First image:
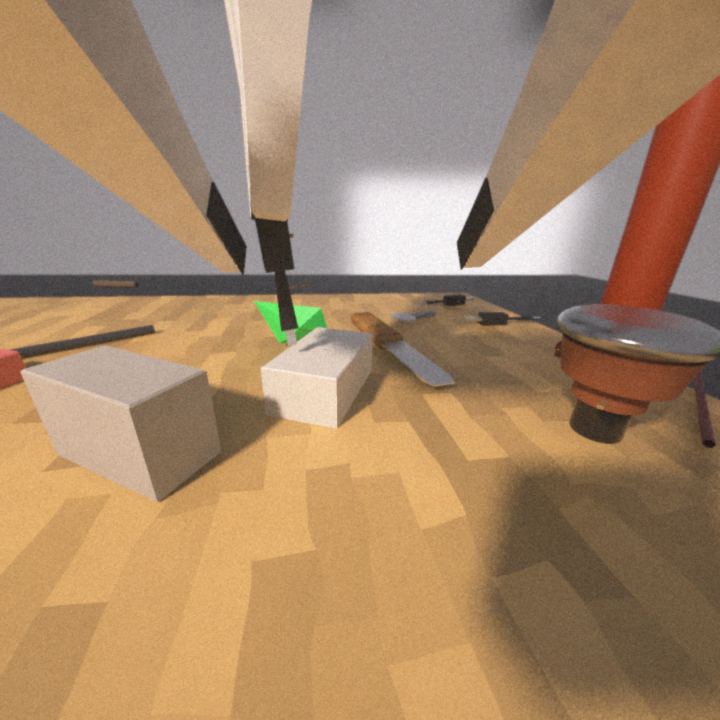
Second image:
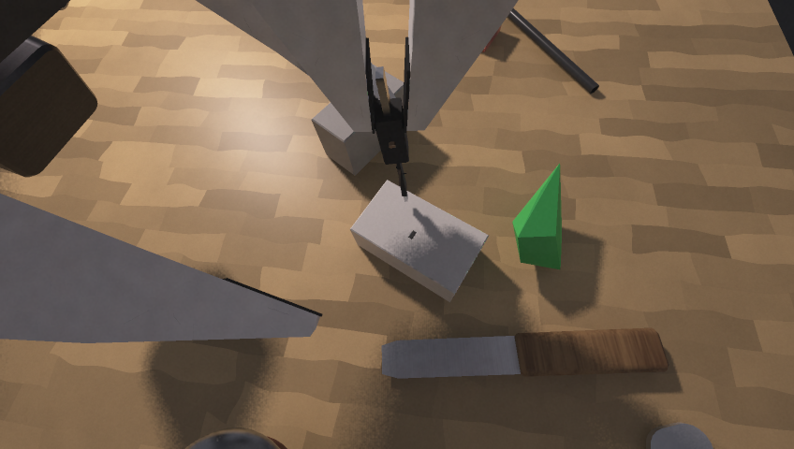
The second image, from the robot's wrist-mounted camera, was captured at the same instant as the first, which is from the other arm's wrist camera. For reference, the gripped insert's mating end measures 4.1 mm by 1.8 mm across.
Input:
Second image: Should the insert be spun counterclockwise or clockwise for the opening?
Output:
Clockwise
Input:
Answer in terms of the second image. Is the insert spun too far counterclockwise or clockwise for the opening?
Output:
Counterclockwise
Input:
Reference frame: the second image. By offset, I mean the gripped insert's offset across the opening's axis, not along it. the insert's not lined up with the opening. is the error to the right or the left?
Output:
to the left
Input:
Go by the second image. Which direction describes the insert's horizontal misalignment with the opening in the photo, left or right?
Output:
Left
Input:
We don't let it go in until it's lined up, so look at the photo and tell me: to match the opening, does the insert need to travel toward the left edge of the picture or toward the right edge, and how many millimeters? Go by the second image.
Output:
Toward the right edge, 2 mm
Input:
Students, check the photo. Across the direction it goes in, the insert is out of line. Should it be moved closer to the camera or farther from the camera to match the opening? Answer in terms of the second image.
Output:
Closer
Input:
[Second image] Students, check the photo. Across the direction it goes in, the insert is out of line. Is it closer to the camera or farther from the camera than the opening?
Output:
Farther
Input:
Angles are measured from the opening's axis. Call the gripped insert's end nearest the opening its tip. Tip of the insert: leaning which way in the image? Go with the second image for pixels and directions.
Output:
Right
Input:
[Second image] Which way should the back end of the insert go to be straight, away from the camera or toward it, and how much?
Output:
Toward the camera, 6.2 degrees.
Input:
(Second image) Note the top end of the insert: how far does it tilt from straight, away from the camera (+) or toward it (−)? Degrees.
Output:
6.2°
